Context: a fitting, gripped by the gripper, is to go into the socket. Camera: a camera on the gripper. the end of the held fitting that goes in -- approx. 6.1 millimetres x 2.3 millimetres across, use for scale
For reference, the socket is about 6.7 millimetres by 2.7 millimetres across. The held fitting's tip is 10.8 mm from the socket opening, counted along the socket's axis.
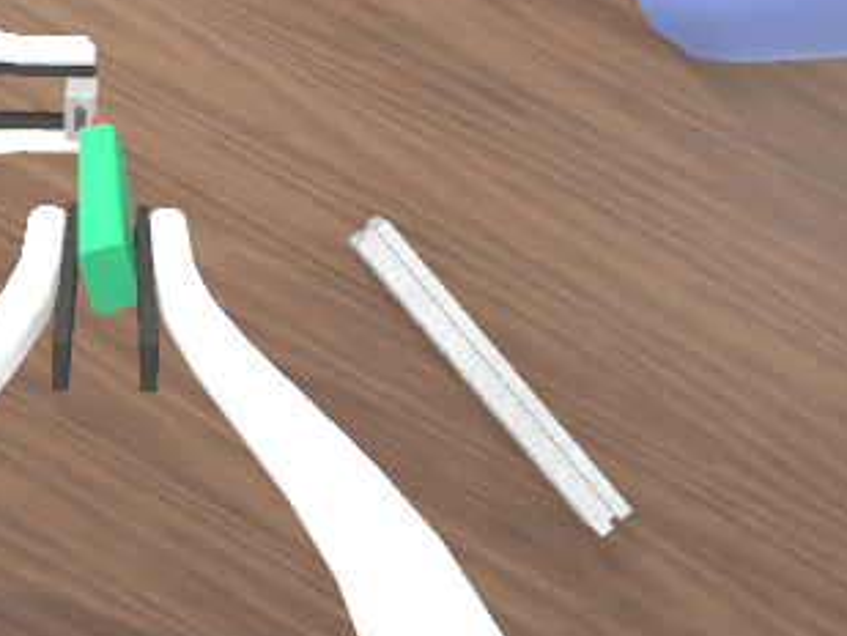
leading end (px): x=100, y=126
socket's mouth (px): x=80, y=118
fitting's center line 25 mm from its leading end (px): x=103, y=171
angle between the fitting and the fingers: 2°
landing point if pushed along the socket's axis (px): x=101, y=110
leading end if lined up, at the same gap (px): x=78, y=134

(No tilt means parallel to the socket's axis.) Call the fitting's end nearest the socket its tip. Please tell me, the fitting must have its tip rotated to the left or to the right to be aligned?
To the right.

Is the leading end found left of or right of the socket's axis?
right

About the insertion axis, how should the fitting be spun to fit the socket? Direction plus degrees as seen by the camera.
CW 17°

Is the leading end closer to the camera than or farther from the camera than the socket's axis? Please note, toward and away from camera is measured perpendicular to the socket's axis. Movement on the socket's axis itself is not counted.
closer

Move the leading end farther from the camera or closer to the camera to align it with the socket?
farther
